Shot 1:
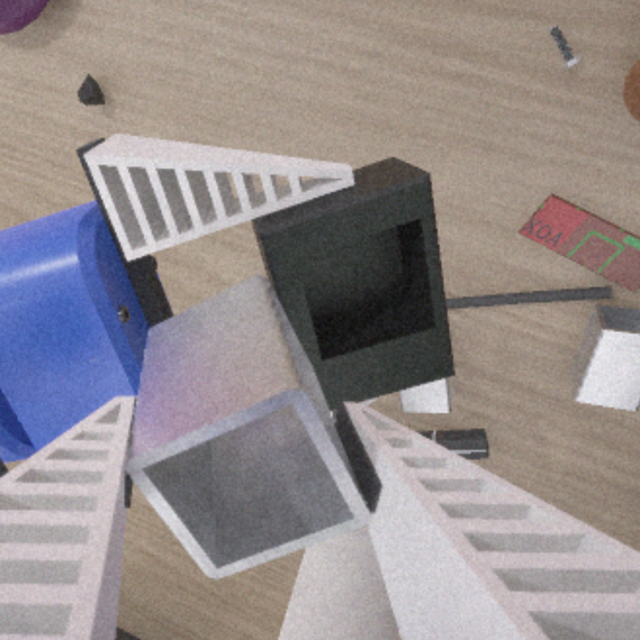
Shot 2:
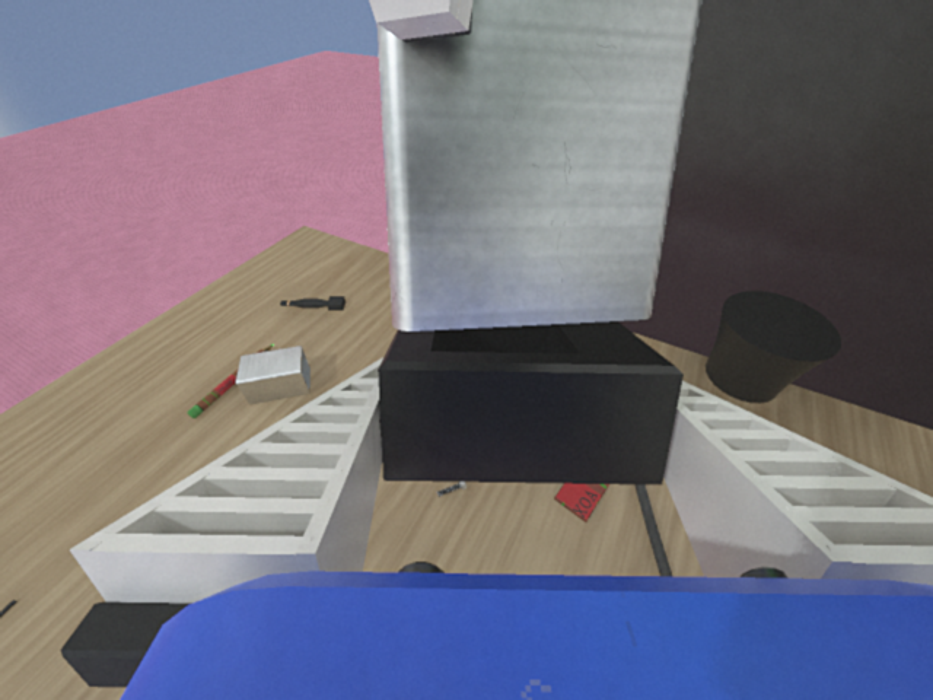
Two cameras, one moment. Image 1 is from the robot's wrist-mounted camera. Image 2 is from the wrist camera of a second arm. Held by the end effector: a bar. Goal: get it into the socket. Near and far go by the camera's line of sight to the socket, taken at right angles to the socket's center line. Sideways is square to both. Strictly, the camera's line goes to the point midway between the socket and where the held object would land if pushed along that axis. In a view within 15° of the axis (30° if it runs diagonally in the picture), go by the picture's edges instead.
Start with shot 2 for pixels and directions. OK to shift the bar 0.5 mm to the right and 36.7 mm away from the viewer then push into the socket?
Not yet. Turn the bar 10° clockwise, as seen from its back end. Then make that move, and slide it straight in.

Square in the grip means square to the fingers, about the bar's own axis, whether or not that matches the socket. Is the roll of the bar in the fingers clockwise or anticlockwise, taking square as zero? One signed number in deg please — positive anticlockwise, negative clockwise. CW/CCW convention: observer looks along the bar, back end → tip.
+31
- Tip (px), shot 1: x=232, y=353
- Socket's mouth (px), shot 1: x=368, y=294
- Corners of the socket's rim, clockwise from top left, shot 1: x=295, y=258, x=420, y=218, x=435, y=327, x=322, y=360
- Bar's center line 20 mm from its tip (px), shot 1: x=238, y=400
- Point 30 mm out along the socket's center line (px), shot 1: x=412, y=348
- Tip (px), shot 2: x=497, y=292
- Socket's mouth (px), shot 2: x=499, y=330
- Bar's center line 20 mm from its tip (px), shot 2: x=503, y=137
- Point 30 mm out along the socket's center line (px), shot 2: x=505, y=198
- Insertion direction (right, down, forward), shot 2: [-0.02, 0.95, 0.30]
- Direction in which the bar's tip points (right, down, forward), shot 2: [-0.01, 0.95, 0.32]
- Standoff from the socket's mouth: 17.1 mm
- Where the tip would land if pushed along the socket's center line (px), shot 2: x=492, y=400
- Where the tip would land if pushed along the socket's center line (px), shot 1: x=226, y=323

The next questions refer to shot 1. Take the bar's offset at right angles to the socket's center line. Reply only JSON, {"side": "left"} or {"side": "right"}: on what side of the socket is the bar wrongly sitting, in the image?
{"side": "left"}
